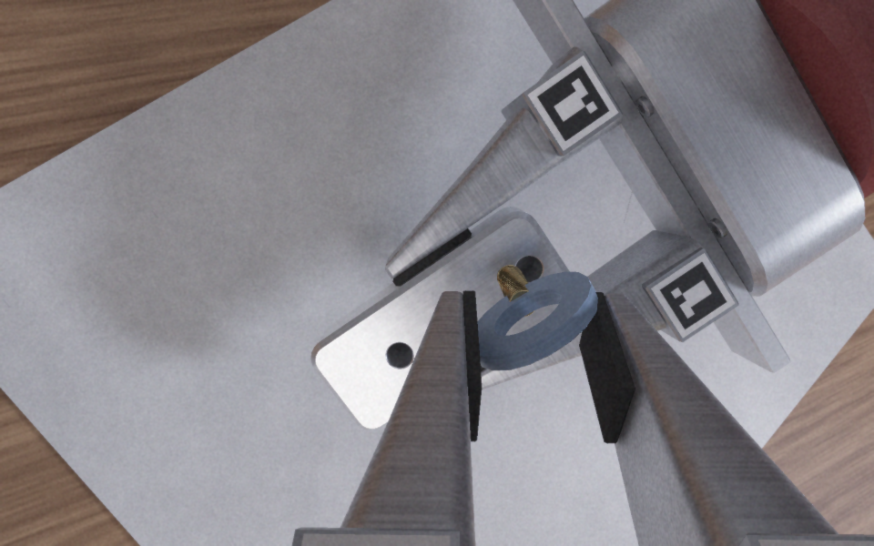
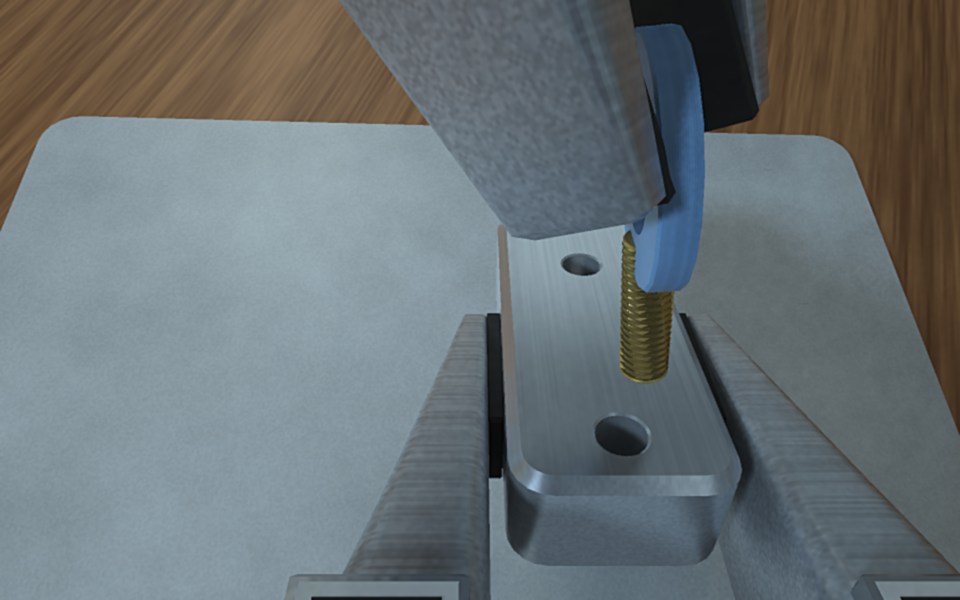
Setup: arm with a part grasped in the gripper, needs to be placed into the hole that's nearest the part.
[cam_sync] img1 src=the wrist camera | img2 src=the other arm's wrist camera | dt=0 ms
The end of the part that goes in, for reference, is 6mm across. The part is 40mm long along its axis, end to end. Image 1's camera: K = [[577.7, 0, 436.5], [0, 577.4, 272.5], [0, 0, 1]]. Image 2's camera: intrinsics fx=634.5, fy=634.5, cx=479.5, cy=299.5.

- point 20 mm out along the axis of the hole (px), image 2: (646, 304)
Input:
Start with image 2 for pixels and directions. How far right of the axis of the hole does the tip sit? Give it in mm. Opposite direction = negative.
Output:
+1.1
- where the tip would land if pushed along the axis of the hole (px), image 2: (636, 405)
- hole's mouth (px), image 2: (621, 433)
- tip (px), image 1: (509, 276)
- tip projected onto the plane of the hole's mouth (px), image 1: (506, 271)
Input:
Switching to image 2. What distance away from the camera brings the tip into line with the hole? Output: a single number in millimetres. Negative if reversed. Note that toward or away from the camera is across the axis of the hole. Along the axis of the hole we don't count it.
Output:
-5.5
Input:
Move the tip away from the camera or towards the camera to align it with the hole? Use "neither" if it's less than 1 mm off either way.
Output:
towards
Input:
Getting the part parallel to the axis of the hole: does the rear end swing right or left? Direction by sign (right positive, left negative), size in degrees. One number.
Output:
+6
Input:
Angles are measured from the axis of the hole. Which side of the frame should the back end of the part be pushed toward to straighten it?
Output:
Right
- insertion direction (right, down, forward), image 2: [0.00, 0.81, 0.59]
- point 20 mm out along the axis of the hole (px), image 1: (544, 286)
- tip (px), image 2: (643, 369)
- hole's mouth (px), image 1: (529, 269)
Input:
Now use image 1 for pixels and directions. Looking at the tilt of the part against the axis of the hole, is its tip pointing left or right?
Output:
left
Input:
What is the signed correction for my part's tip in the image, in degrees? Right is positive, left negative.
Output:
2°
